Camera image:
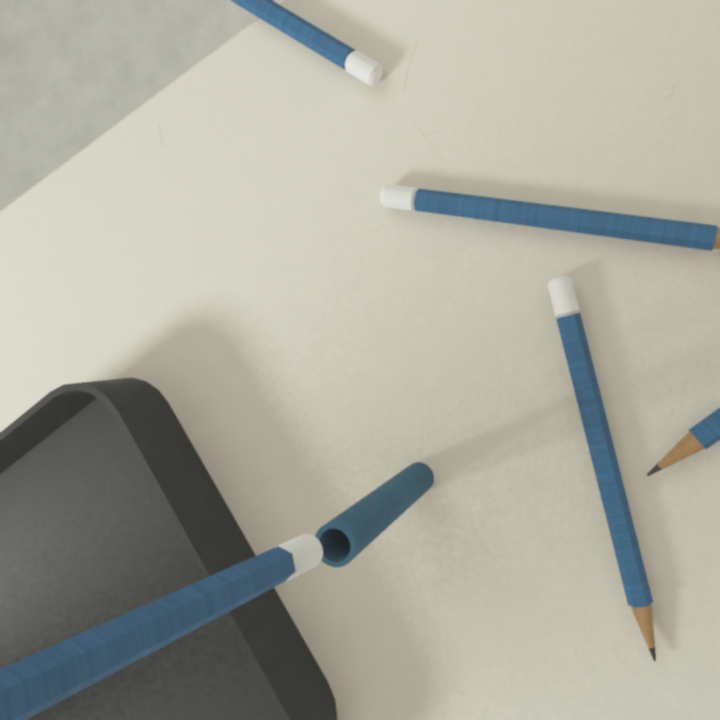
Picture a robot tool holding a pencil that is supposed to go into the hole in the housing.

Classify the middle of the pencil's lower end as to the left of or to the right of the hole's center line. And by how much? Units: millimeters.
2.7 mm left
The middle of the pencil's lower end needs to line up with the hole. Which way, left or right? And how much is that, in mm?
2.7 mm right
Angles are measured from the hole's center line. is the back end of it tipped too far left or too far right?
left
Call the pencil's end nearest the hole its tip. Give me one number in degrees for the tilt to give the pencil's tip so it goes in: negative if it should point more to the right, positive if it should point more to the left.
+7°
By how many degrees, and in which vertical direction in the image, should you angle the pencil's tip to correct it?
2° up
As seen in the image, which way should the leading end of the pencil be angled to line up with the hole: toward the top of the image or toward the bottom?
top
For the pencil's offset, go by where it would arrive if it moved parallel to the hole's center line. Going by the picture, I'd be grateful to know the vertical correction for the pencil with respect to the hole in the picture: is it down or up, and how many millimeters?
Down, 0.9 mm
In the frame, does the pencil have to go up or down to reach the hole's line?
It has to go down in the frame.
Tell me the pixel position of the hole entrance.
(334, 545)
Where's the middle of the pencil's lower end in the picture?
(310, 549)
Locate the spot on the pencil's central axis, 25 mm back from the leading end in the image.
(241, 583)
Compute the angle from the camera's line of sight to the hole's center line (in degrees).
27
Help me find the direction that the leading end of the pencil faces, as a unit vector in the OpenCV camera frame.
[0.45, 0.00, 0.89]
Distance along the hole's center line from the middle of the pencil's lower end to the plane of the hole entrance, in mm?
7.3 mm
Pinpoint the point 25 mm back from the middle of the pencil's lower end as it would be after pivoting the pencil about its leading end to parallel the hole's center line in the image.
(256, 590)
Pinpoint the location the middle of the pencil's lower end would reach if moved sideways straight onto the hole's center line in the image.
(322, 555)
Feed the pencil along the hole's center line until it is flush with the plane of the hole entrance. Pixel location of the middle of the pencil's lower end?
(323, 539)
